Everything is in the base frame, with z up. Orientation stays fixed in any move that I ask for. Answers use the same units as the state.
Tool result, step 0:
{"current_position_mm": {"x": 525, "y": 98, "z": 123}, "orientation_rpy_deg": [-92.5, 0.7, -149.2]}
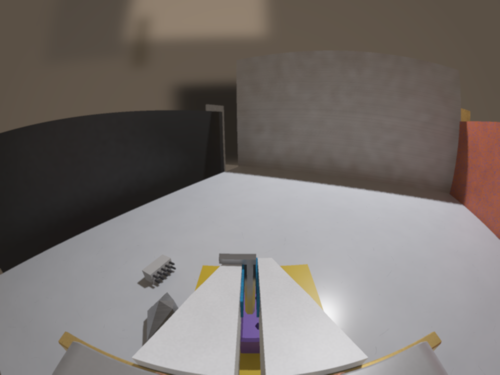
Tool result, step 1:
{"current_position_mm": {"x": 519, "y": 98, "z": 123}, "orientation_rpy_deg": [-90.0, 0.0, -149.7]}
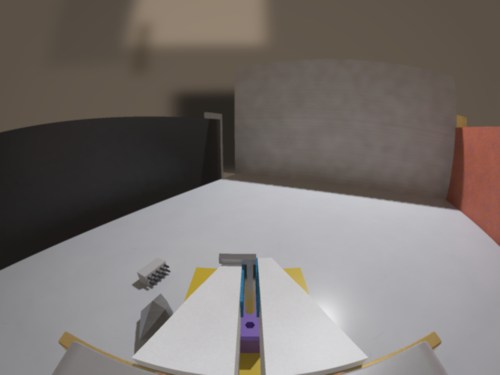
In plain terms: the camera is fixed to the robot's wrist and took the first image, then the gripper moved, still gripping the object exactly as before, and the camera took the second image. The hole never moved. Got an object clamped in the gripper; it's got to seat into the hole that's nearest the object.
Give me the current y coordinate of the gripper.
98
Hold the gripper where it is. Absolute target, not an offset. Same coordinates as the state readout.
{"x": 519, "y": 98, "z": 123}
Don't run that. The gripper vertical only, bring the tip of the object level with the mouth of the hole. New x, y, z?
{"x": 519, "y": 98, "z": 108}
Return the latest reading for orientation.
[-90.0, 0.0, -149.7]
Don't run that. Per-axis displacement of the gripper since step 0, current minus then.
{"x": -6, "y": 0, "z": 0}
